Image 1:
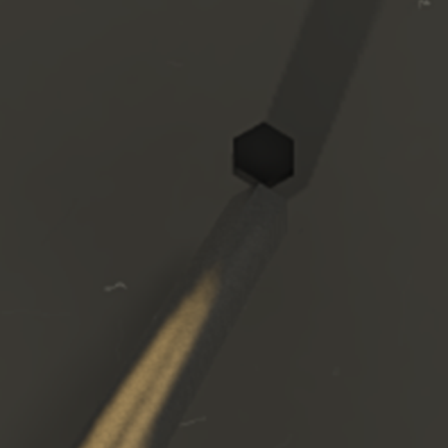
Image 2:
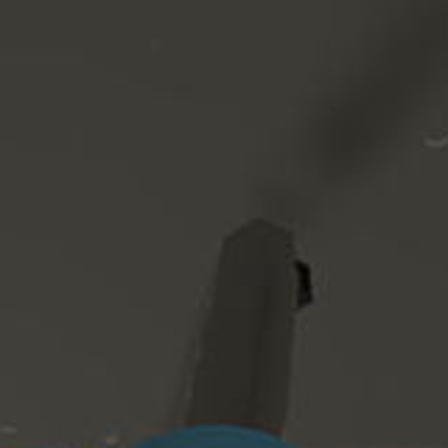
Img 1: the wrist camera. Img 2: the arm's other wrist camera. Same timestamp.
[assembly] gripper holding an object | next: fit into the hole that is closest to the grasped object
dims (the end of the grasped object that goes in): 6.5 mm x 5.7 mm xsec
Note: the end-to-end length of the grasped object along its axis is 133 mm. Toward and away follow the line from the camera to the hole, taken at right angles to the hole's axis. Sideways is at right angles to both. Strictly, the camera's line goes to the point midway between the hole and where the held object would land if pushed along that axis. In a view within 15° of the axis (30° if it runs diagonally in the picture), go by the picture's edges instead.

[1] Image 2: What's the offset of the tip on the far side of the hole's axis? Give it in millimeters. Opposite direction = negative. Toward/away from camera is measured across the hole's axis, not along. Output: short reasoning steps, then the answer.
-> Tip at [260, 252], hole at [274, 283]
Gap along the axis ≈ 4.1 mm
Pushed straight in, it lands at [270, 231]
Its miss has a component of 46.4 px nearer to the camera
Scale that way ≈ 10.1 px/mm
Offset = 46.4 / 10.1 = 4.6 mm
Final answer: -4.6

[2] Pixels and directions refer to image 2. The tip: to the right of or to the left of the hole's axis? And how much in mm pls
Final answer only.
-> left, 2.2 mm

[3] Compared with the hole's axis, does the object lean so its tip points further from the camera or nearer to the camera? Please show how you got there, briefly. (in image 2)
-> Tip at [260, 252]
30 mm back along its center line: [246, 346]
If it were straight, that would be at [173, 434]
The difference has a component of 99.6 px nearer to the camera
At about 11.65 px/mm, that's 99.6 / 11.65 = 8.5 mm
Its tail end leans asin(8.5 / 30) = 16° that way, so its tip points further from the camera
Final answer: further

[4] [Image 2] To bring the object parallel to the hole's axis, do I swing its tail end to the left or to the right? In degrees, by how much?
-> left, 4°

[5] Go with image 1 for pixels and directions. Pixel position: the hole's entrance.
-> [263, 157]

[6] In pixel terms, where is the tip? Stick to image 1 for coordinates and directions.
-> [260, 212]

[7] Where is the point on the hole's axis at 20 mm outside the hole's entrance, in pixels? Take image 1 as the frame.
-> [258, 181]

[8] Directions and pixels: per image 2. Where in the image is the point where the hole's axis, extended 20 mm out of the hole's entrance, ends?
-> [222, 398]

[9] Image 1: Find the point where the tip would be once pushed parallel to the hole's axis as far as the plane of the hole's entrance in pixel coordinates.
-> [261, 206]
